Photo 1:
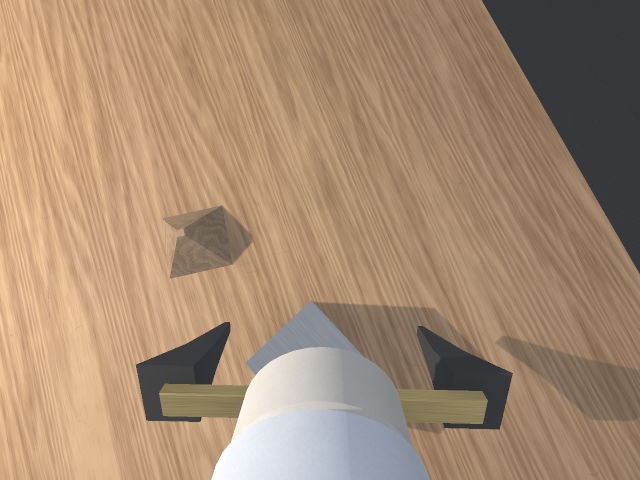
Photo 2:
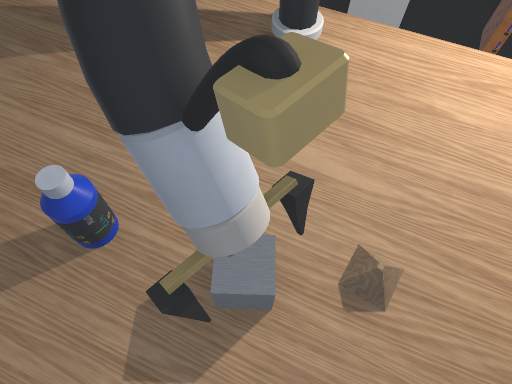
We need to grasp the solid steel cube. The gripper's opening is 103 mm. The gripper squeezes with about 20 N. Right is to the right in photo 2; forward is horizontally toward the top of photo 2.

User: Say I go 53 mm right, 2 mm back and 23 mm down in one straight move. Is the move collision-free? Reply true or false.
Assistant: true
